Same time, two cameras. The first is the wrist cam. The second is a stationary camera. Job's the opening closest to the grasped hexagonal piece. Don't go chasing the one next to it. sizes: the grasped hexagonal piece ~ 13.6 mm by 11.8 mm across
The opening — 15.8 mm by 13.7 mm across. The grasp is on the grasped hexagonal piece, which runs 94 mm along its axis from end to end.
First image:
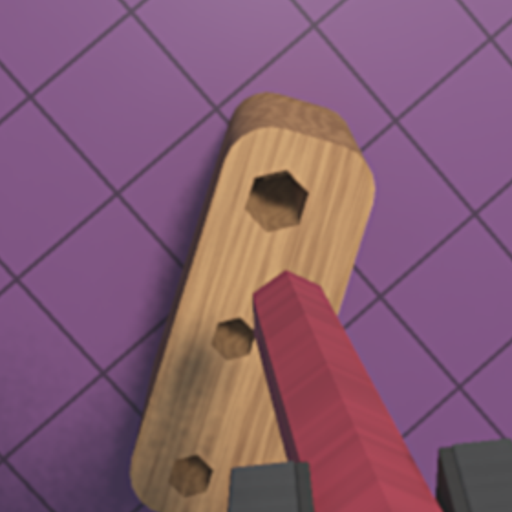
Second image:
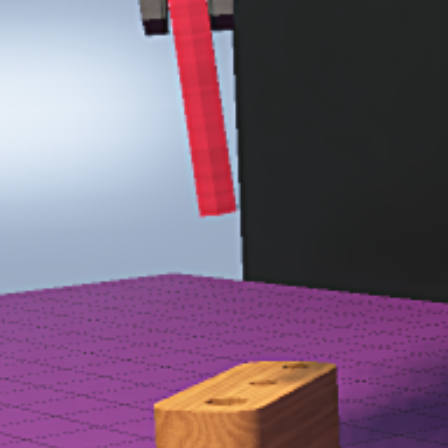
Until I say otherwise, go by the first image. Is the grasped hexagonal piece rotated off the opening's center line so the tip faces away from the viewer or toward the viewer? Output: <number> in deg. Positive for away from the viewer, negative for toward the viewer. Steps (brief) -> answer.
Tip at [287, 309]
50 mm back along its center line: [346, 461]
If it were straight, that would be at [305, 497]
The difference has a component of 27.5 px toward the viewer
At about 8.55 px/mm, that's 27.5 / 8.55 = 3.2 mm
Its back end leans asin(3.2 / 50) = 4° that way, so its tip points away from the viewer
=> +4

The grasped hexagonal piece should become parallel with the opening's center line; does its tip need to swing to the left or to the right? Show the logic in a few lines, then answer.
Tip at [287, 309]
50 mm back along its center line: [346, 461]
If it were straight, that would be at [305, 497]
The difference has a component of 44.1 px to the right
At about 8.82 px/mm, that's 44.1 / 8.82 = 5.0 mm
Its back end leans asin(5.0 / 50) = 6° that way, so its tip points to the left
=> Right

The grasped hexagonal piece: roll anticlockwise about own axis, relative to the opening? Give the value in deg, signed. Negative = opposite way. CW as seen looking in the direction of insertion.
+20
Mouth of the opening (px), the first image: [276, 201]
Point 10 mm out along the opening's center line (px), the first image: [278, 214]
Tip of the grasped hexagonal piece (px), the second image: [218, 212]
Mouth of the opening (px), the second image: [226, 401]
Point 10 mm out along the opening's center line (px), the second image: [225, 370]
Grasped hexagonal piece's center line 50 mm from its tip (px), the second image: [195, 56]
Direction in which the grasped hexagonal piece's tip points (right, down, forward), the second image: [0.14, 0.98, 0.15]
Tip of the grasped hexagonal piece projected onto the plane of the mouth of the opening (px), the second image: [226, 401]
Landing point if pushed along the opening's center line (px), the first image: [277, 200]
